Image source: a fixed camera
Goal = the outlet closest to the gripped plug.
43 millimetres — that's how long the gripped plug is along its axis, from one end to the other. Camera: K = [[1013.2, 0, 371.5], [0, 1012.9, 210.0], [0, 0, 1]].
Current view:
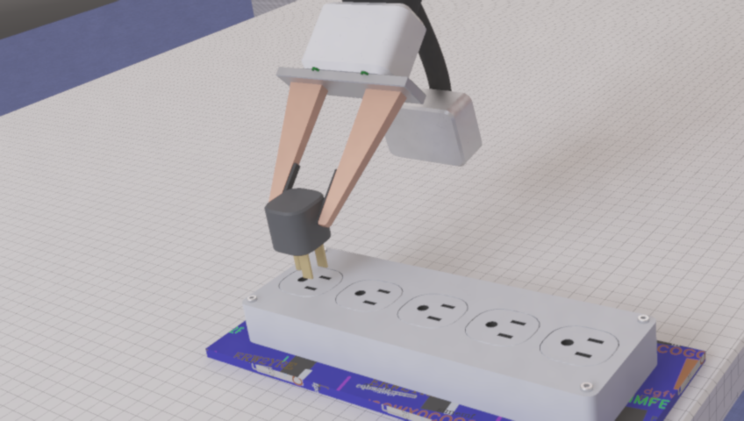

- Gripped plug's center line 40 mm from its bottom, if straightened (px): [296, 204]
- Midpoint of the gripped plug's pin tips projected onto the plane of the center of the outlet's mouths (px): [310, 281]
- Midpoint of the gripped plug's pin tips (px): [308, 270]
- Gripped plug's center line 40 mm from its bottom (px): [294, 205]

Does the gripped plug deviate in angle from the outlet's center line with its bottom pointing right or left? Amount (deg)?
Right, 1.4°

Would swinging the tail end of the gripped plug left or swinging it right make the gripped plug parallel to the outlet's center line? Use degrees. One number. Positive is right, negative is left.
1.4

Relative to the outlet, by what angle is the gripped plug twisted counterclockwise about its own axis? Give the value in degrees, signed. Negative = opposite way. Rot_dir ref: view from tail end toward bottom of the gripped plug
0.0
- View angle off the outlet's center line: 62.8°
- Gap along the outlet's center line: 0.68 cm
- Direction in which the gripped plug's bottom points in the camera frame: [0.16, 0.89, 0.44]
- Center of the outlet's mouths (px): [310, 281]
